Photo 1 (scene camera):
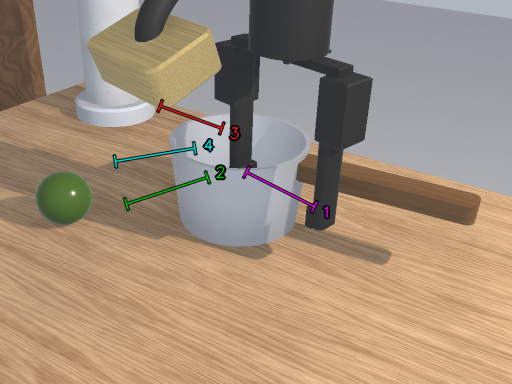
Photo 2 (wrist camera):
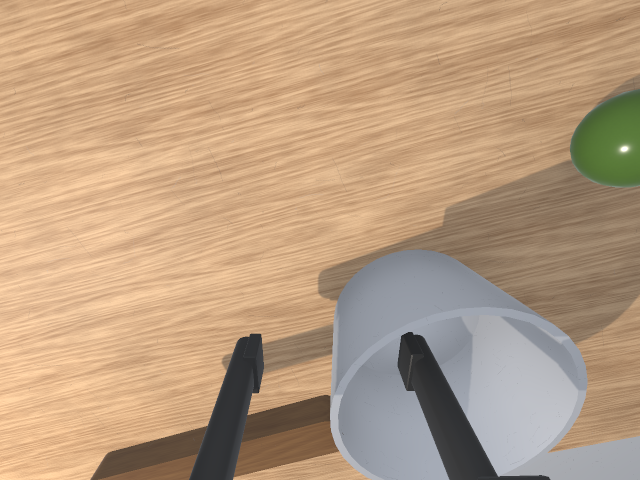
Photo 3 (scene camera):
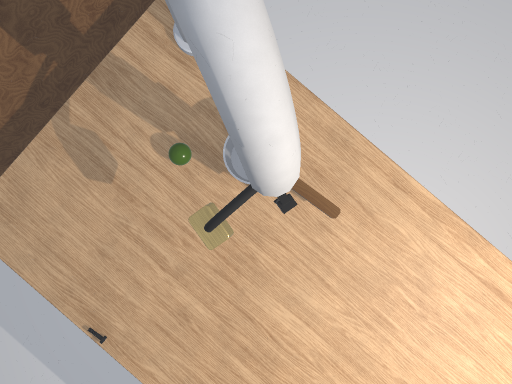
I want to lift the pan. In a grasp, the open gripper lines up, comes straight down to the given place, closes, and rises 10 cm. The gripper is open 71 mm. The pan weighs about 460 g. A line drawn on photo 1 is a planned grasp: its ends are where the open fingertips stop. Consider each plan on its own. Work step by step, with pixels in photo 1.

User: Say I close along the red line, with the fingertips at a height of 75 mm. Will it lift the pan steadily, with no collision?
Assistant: Open fingertips: (160, 105) and (221, 128)
Way in: clear.
Between the pads: nothing. They close 6 mm short of it.
Answer: No.

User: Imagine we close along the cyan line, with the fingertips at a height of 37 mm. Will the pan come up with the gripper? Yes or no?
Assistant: Open fingertips: (115, 161) and (194, 148)
Way in: a finger hits the pan at (199, 119).
Answer: No
